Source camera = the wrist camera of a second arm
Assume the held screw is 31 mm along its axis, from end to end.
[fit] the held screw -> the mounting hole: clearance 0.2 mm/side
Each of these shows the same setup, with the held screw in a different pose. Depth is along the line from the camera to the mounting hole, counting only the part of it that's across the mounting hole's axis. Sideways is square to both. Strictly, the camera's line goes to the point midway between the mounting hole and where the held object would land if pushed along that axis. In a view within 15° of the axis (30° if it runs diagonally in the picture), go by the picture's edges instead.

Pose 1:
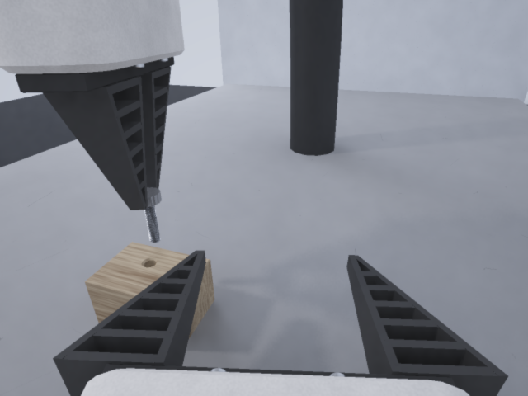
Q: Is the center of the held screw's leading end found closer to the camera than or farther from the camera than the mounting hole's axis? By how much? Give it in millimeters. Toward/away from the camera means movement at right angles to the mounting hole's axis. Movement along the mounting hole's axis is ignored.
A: 16.7 mm farther
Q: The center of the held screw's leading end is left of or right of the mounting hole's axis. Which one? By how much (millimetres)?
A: 5.3 mm right
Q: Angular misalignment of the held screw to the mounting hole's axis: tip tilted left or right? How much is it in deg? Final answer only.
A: 1° left
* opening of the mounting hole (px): (149, 262)
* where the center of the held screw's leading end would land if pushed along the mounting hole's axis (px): (155, 243)
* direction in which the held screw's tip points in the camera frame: [0.01, 0.90, 0.44]

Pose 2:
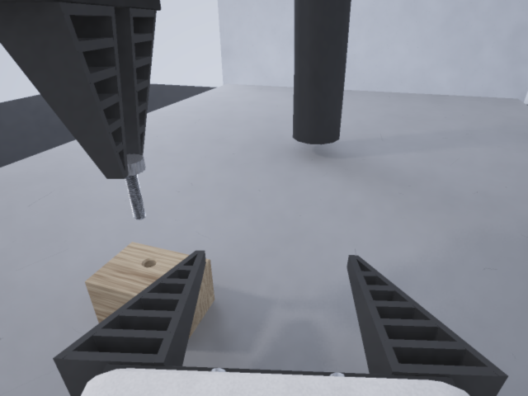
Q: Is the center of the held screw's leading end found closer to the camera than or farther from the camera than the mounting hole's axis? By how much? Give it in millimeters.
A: 0.0 mm
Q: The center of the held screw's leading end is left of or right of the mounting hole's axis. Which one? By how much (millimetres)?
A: 0.0 mm
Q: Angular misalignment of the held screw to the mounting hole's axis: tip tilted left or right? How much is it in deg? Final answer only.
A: 0°
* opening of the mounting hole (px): (149, 262)
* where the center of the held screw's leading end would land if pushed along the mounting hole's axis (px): (149, 262)
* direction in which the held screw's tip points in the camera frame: [0.01, 0.88, 0.47]

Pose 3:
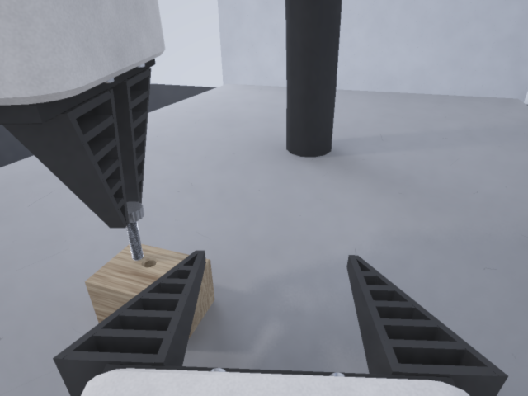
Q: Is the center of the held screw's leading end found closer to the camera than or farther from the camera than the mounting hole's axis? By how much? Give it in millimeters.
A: 6.8 mm farther
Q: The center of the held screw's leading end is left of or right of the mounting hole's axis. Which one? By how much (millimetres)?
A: 5.2 mm left
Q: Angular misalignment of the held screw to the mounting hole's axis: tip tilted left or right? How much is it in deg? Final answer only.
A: 2° left
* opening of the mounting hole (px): (149, 262)
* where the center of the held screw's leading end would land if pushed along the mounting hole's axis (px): (138, 258)
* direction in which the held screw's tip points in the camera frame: [0.00, 0.90, 0.43]

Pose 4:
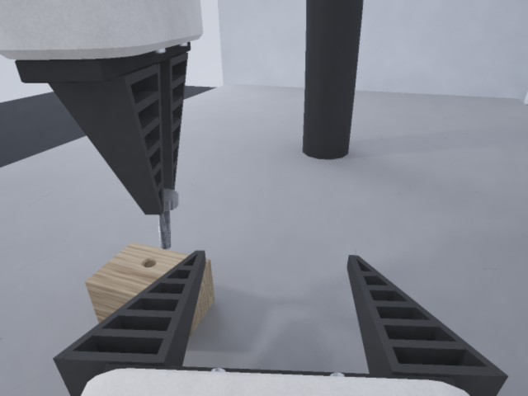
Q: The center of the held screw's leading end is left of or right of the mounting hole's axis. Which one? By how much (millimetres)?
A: 9.4 mm right
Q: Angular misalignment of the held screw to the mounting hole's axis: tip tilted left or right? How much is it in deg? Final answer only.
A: 6° left
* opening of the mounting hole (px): (149, 262)
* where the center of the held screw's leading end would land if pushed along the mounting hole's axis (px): (167, 260)
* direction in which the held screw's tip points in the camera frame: [-0.10, 0.88, 0.46]

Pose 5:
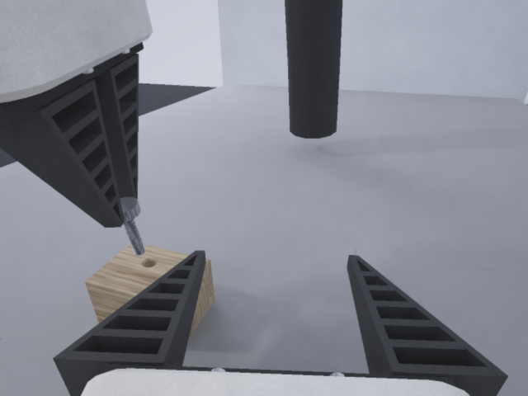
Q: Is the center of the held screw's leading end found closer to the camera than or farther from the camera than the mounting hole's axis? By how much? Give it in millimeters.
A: 2.9 mm farther
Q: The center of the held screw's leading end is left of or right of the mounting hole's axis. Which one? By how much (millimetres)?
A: 3.7 mm left
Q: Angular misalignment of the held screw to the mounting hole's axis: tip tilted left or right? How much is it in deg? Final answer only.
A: 5° right
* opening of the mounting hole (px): (149, 262)
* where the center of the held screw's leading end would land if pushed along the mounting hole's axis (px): (141, 261)
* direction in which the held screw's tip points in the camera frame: [0.06, 0.83, 0.55]

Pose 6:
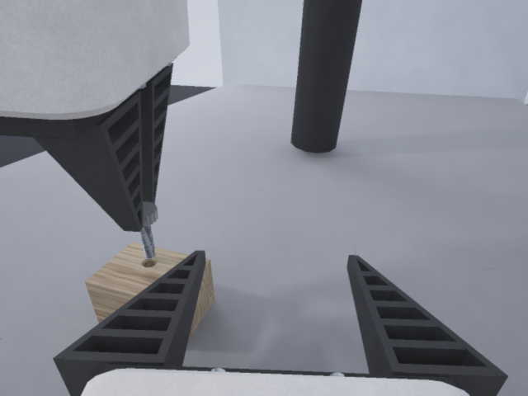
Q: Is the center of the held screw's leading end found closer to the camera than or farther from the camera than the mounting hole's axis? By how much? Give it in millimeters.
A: 2.0 mm farther
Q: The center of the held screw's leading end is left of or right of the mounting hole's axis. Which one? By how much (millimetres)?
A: 1.0 mm right
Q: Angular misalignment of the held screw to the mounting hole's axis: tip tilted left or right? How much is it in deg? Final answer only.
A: 1° left
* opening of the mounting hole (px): (149, 262)
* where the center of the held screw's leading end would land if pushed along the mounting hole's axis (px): (151, 259)
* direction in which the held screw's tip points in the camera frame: [-0.06, 0.83, 0.55]

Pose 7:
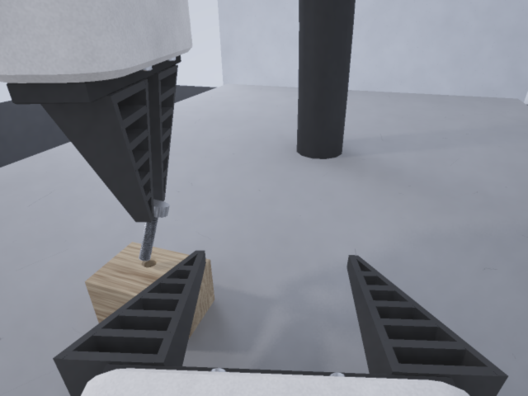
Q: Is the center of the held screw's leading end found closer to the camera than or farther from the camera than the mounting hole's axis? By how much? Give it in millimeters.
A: 2.7 mm closer
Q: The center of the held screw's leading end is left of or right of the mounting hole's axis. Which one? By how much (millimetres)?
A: 2.2 mm left
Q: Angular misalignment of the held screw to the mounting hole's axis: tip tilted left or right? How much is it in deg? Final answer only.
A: 21° left
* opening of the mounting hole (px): (149, 262)
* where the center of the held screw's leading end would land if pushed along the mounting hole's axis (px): (146, 266)
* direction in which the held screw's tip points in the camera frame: [-0.24, 0.95, 0.18]

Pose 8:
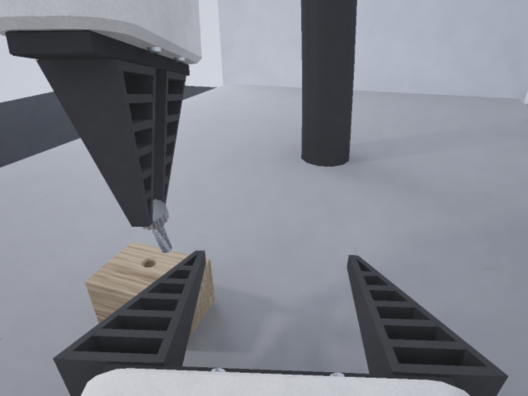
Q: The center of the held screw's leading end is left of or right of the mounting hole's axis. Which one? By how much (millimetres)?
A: 9.7 mm right
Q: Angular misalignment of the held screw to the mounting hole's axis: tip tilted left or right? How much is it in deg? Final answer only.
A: 8° right
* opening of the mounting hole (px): (149, 262)
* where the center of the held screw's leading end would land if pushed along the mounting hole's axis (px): (168, 262)
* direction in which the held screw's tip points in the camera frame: [0.02, 0.68, 0.73]
